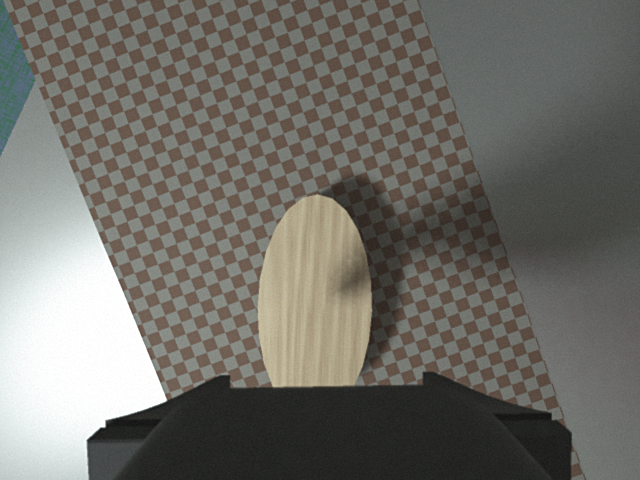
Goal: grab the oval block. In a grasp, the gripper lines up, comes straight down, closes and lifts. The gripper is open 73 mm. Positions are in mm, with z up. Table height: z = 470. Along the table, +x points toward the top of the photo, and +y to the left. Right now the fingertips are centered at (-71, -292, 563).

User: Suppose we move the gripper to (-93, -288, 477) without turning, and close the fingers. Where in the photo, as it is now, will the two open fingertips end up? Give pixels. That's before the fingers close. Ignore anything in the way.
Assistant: (261, 353) and (374, 350)

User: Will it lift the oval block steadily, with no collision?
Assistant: Yes
